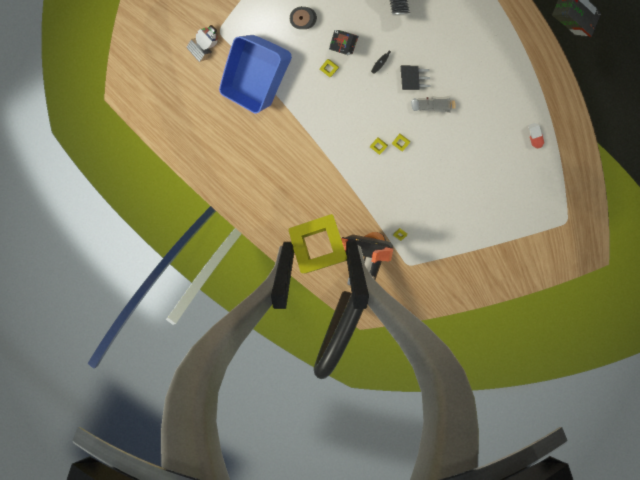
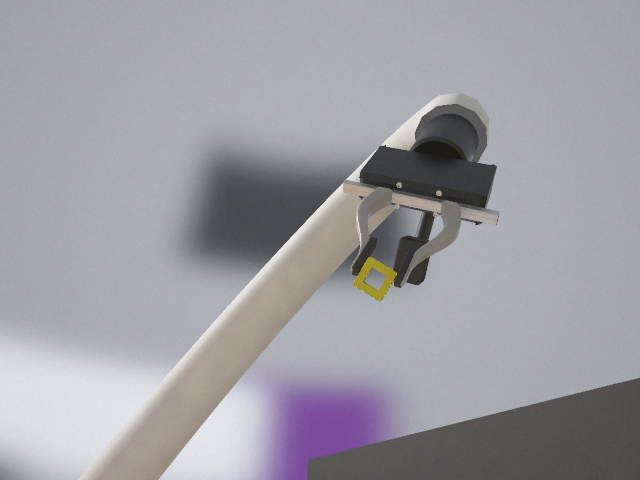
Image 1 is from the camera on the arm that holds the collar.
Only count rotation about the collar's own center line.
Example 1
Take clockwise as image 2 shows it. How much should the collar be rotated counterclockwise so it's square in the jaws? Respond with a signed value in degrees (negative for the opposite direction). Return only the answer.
17
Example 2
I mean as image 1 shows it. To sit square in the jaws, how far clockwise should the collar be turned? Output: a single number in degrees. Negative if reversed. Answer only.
17
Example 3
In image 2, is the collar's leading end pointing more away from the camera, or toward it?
Toward
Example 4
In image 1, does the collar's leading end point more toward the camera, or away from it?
Away
